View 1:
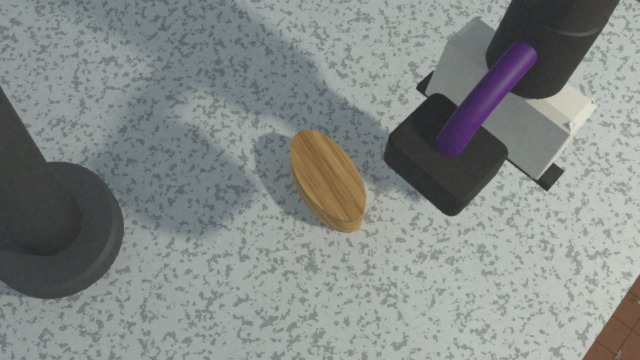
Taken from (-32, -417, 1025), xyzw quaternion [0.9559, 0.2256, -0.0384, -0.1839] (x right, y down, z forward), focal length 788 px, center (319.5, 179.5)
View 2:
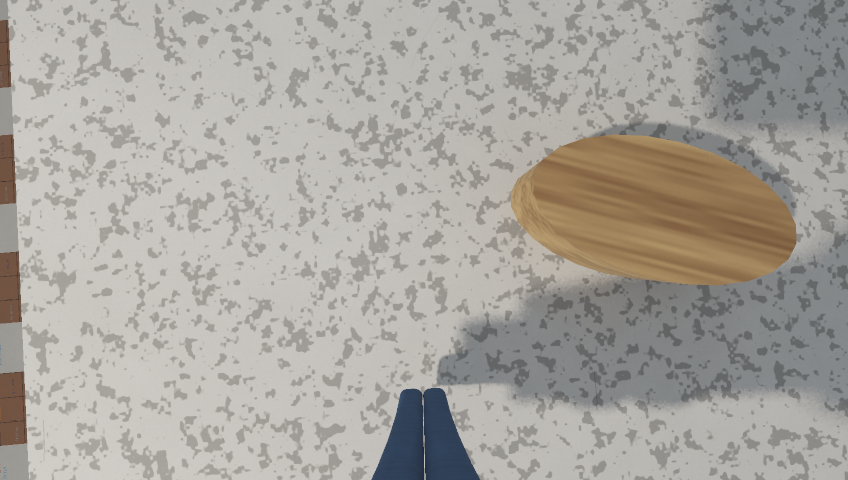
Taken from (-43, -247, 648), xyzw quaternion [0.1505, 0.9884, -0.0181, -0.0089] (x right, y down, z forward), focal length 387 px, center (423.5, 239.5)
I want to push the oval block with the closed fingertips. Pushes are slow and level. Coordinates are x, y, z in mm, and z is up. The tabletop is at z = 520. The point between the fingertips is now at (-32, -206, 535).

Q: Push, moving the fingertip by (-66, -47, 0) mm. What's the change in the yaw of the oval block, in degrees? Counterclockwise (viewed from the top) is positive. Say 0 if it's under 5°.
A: -30

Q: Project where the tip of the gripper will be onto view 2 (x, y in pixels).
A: (587, 180)

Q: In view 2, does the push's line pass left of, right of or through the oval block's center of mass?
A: Left of it
